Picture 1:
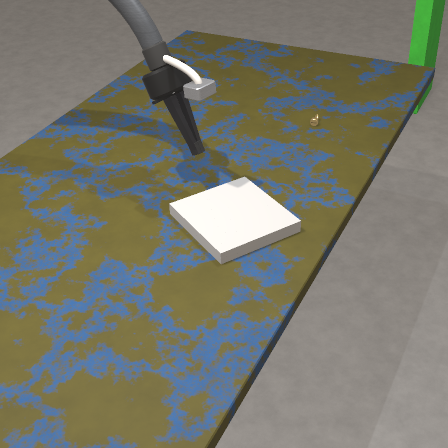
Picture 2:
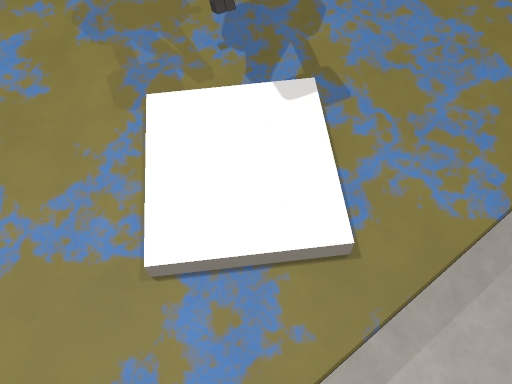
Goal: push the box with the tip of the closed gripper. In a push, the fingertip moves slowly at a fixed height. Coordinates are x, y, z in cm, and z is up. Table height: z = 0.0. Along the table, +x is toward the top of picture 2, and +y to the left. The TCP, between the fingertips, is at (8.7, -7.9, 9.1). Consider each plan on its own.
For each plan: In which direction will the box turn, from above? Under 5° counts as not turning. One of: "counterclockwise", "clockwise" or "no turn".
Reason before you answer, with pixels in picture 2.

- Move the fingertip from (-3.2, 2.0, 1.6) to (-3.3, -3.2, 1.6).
Center of mass: (240, 167)
Path: (120, 165) to (175, 165)
The line of the push goes through the center of mass.
That leaves almost no lever to turn it.
Answer: no turn

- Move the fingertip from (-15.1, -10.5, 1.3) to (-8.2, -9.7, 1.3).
Center of mass: (240, 167)
Path: (254, 289) to (245, 212)
The line of the push goes through the center of mass.
That leaves almost no lever to turn it.
Answer: no turn

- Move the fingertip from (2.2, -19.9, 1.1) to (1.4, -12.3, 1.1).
Center of mass: (240, 167)
Path: (349, 119) to (273, 127)
Looking along the push, its line passes 4.4 cm right of the center of mass.
Pushing on the right turns it counterclockwise.
Answer: counterclockwise

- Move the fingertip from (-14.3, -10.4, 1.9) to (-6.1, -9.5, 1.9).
Center of mass: (240, 167)
Path: (252, 277) to (242, 189)
The line of the push goes through the center of mass.
That leaves almost no lever to turn it.
Answer: no turn
